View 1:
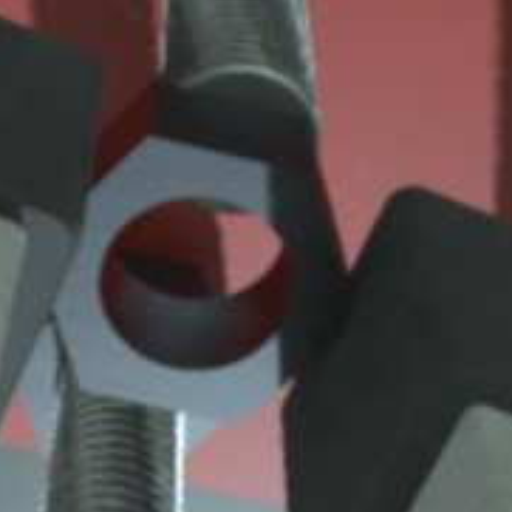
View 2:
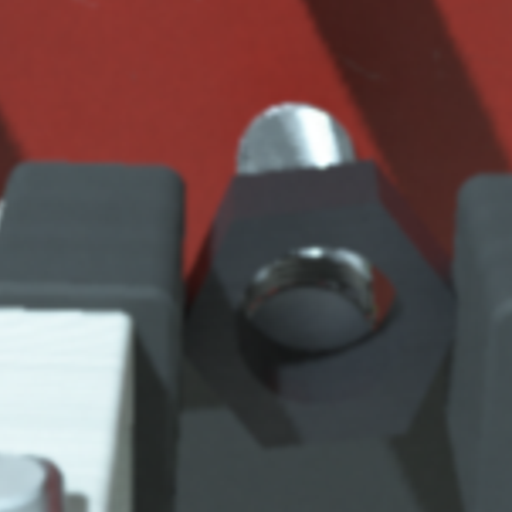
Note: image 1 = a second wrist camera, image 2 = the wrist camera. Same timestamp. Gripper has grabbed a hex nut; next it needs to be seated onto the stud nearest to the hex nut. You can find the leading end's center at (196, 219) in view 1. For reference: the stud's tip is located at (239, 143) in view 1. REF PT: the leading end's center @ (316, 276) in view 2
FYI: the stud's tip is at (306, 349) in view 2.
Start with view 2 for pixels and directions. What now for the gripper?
Shift the hex nut 1.0 mm to the left and 5.4 mm further from the camera. Then slide it straight on.
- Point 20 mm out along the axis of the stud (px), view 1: (245, 305)
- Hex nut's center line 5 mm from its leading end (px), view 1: (195, 257)
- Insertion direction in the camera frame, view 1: [0.00, -0.37, 0.93]
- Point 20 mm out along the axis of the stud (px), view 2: (315, 490)
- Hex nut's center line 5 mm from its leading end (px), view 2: (318, 306)
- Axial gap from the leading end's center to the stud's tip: 0.1 mm
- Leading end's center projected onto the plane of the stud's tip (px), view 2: (316, 275)
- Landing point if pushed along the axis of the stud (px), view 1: (196, 218)
